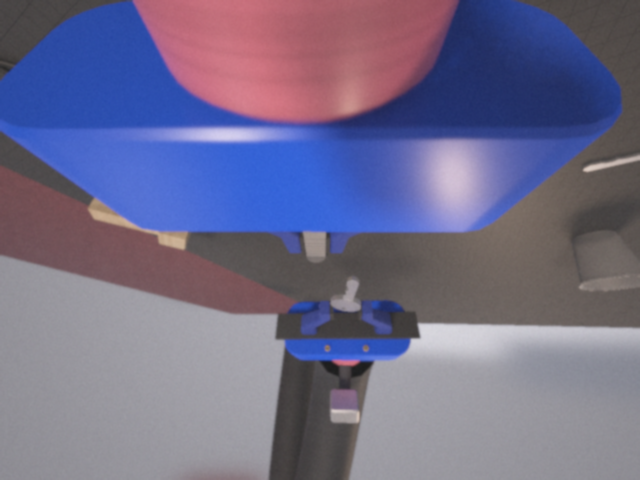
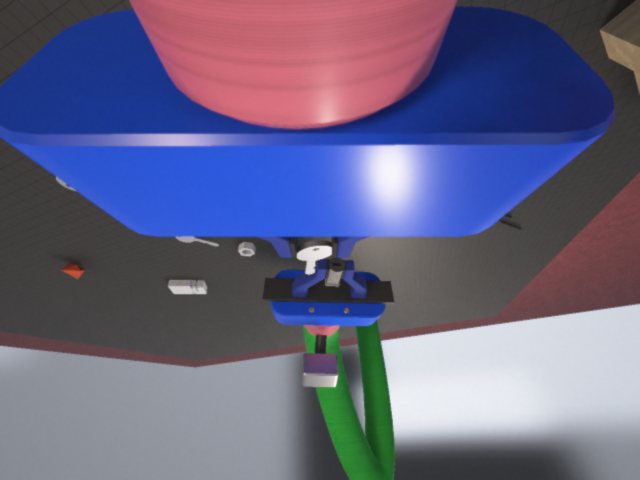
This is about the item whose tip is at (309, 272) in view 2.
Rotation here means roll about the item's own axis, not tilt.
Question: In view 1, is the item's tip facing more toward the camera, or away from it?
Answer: Toward
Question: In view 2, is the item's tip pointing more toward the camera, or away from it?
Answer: Away
